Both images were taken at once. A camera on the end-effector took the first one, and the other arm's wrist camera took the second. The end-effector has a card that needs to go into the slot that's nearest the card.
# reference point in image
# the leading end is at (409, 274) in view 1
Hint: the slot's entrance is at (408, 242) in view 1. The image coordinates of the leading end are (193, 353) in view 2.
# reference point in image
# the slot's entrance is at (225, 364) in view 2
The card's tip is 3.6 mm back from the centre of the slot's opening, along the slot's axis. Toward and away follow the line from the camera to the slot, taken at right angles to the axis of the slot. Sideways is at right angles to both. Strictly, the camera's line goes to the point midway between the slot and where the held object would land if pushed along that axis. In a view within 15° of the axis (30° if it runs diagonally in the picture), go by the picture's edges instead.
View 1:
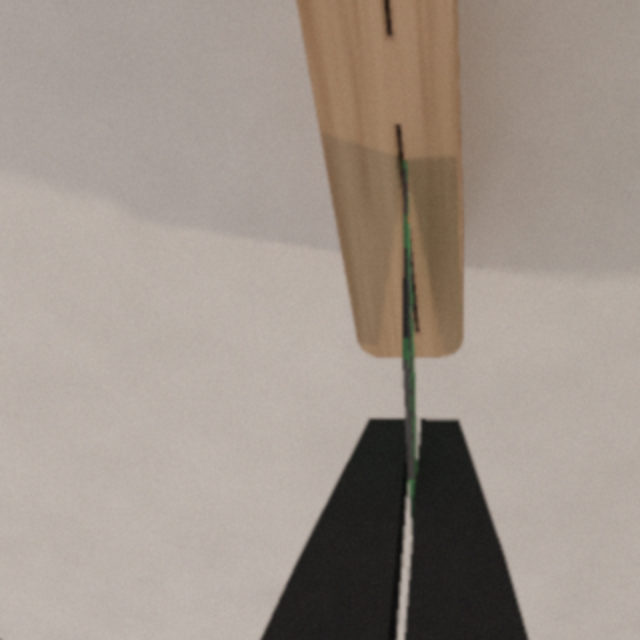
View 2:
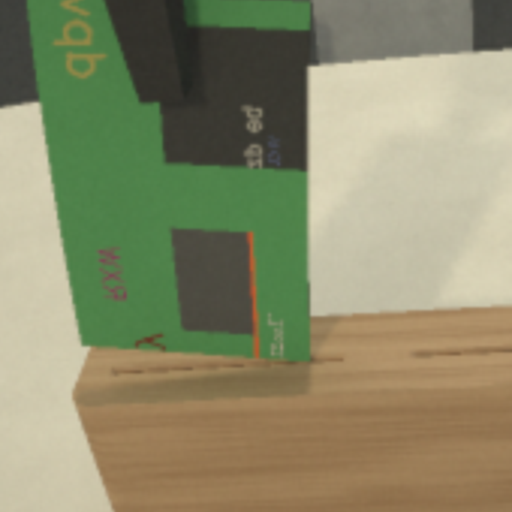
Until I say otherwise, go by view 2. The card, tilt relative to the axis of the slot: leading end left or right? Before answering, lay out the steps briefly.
Leading end at (193, 353)
50 mm back along its center line: (174, 162)
If it were straight, that would be at (148, 154)
The difference has a component of 24.1 px right
At about 4.97 px/mm, that's 24.1 / 4.97 = 4.8 mm
Its back end leans asin(4.8 / 50) = 6° that way, so its leading end points left
Answer: left

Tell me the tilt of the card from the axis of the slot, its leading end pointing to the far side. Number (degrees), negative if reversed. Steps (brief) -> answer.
Leading end at (193, 353)
50 mm back along its center line: (174, 162)
If it were straight, that would be at (148, 154)
The difference has a component of 11.1 px to the near side
At about 2.07 px/mm, that's 11.1 / 2.07 = 5.4 mm
Its back end leans asin(5.4 / 50) = 6° that way, so its leading end points to the far side
Answer: 6

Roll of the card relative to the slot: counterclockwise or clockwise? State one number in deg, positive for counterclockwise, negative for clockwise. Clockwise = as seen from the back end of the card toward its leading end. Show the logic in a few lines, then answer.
Across its leading end, its midline runs from (87, 345) to (304, 361)
Matched to the slot, that would run from (86, 348) to (305, 357)
So it's rolled about 3° clockwise
Answer: -3

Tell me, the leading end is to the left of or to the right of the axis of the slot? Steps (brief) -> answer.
Leading end at (193, 353), slot at (225, 364)
Gap along the axis ≈ 3.6 mm
Pushed straight in, it lands at (196, 365)
Its miss has a component of 27.7 px left
Scale that way ≈ 4.35 px/mm
Offset = 27.7 / 4.35 = 6.4 mm
Answer: left
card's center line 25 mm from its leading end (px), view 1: (410, 322)
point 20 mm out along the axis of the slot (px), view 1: (403, 287)
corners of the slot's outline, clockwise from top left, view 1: (395, 130), (401, 130), (419, 330), (414, 330)
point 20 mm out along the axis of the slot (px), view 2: (208, 291)
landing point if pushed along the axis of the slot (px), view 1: (410, 267)
